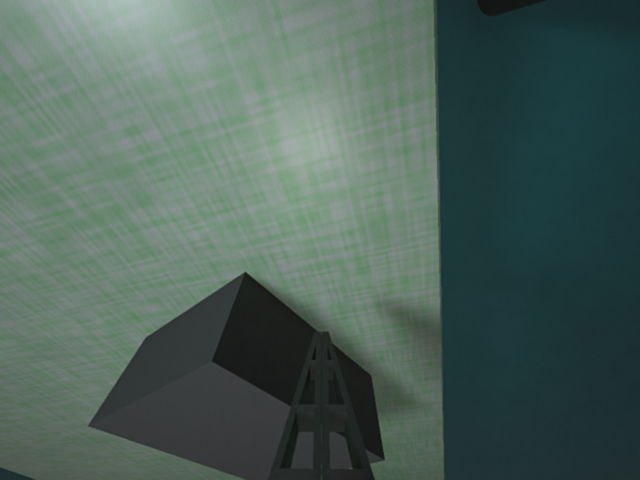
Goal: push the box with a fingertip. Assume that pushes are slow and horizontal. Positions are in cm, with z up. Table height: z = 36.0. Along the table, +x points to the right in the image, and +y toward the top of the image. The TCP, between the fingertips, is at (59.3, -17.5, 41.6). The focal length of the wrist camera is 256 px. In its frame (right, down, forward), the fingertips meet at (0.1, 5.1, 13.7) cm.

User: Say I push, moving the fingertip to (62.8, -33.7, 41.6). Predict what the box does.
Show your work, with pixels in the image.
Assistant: The push goes from (321, 335) to (359, 448).
In the image, it goes mostly down.
The center of mass is at (258, 395). Projected to the push's height, it's at (253, 424).
The push's line passes right of the center of mass.
Pushing down, right of the center of mass, turns it clockwise.
Answer: It slides, and turns clockwise by about 15° (seen from above).

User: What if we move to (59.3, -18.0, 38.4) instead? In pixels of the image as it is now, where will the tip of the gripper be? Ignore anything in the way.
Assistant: (321, 299)

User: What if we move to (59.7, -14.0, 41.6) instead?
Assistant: (330, 289)

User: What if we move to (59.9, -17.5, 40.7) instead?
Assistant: (331, 322)
